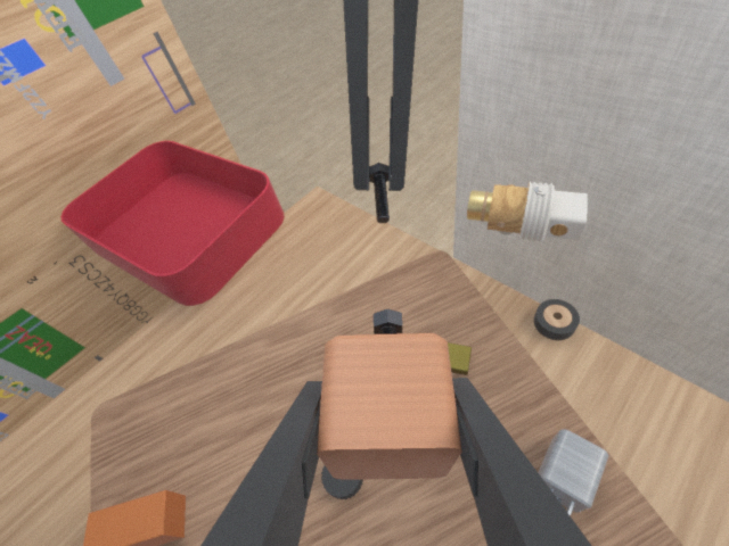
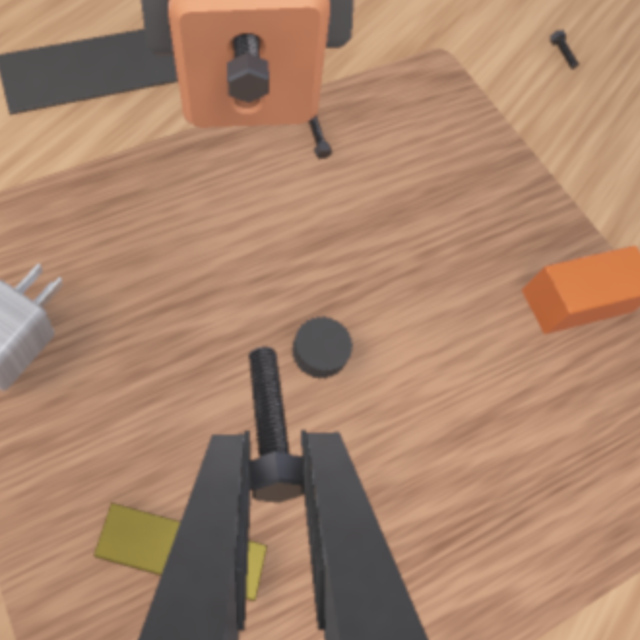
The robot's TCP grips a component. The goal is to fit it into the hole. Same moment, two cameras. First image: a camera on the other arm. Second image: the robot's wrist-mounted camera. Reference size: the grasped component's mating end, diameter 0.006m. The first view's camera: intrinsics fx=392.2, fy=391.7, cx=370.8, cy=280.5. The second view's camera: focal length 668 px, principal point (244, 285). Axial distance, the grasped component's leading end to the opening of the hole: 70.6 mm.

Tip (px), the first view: (383, 220)
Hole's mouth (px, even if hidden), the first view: (389, 372)
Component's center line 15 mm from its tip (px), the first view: (380, 193)
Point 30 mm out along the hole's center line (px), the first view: (386, 300)
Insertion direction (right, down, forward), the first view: [0.01, 0.81, -0.58]
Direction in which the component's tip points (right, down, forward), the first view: [0.06, 0.91, -0.41]
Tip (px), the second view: (262, 354)
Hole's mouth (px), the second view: (247, 101)
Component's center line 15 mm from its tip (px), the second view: (270, 420)
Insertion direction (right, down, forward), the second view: [-0.04, -0.89, 0.46]
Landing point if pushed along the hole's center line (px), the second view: (248, 92)
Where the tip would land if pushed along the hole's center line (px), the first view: (388, 368)

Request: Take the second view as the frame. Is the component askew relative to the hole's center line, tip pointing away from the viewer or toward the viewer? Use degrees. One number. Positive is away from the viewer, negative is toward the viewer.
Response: 11

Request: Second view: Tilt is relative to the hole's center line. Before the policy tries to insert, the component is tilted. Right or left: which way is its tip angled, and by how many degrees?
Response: Left, 3 degrees

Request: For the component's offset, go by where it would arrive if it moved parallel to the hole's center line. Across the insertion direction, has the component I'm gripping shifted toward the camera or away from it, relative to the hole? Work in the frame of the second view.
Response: It has shifted toward the camera.

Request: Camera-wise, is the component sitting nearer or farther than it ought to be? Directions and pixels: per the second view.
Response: nearer
